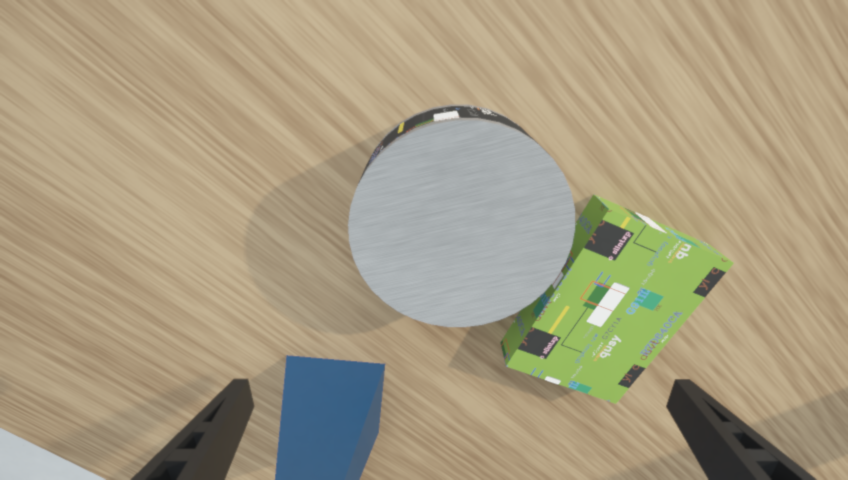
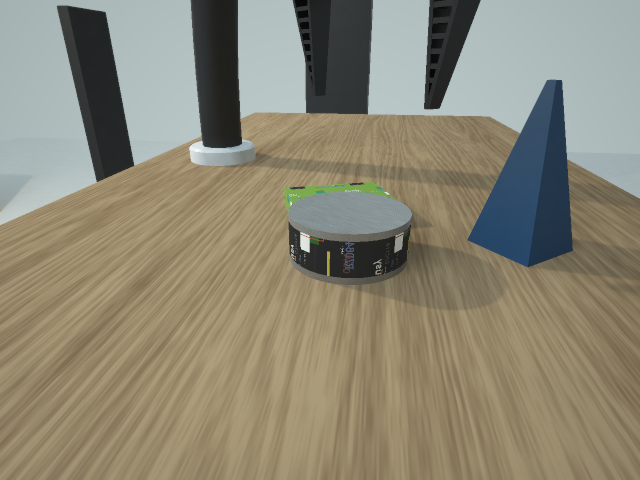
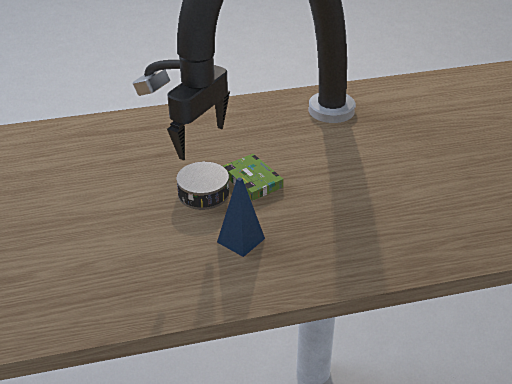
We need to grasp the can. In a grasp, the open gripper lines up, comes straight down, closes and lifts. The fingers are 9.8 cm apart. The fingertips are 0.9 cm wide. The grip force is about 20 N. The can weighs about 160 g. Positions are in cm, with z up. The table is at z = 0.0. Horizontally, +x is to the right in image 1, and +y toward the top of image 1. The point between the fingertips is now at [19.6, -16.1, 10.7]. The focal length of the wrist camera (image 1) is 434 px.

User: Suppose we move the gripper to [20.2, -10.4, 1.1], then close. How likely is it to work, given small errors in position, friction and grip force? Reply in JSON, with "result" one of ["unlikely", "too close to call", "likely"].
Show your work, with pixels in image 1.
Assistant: Open fingertips: [332, 85] and [593, 85]
Their height above the table: 1.1 cm
Way in: clear.
Between the pads: nothing. They close 0.4 cm to the side of it.
Answer: {"result": "unlikely"}
